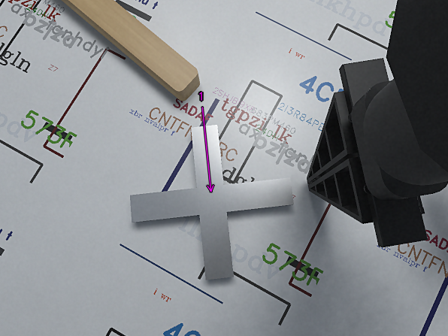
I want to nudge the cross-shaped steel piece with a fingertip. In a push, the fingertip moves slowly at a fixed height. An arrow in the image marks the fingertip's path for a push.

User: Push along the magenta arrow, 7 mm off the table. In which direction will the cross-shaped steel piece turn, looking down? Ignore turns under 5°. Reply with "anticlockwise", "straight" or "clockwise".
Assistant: straight

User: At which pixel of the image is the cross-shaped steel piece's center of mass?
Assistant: [212, 200]

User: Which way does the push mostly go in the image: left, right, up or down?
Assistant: down

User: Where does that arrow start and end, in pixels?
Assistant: From [202, 107] to [211, 191]
